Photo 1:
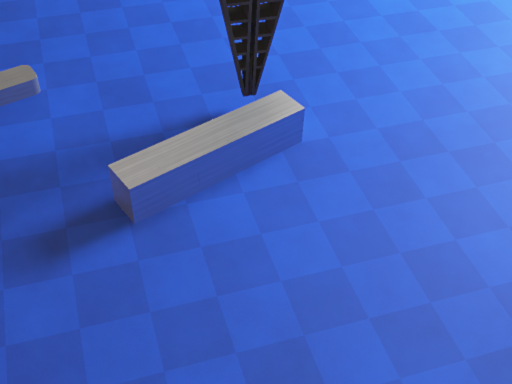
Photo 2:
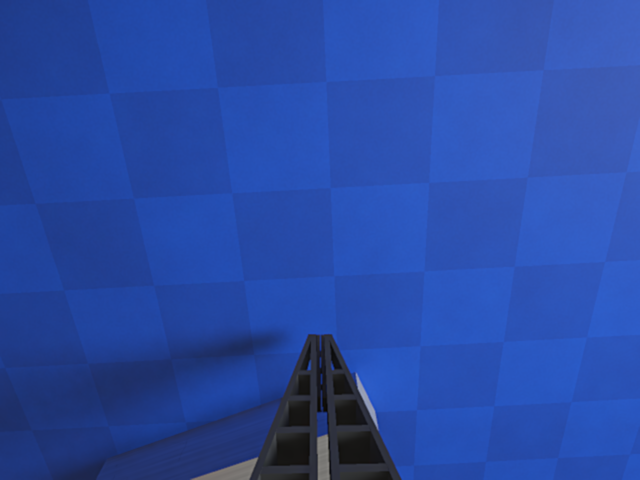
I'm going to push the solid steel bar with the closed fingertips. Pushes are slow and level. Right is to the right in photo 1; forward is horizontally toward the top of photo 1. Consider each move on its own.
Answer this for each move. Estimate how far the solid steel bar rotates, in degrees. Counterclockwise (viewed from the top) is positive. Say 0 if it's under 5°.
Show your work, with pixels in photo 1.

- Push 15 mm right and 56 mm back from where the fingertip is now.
Center of mass: [212, 152]
Path: [248, 93] to [271, 146]
Looking along the push, its line passes 38 mm left of the center of mass.
Pushing on the left turns it clockwise.
Answer: -24

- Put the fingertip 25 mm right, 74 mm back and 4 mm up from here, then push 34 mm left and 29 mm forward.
Center of mass: [212, 152]
Path: [287, 160] to [232, 129]
Looking along the push, its line passes 24 mm right of the center of mass.
Pushing on the right turns it counterclockwise.
Answer: 23
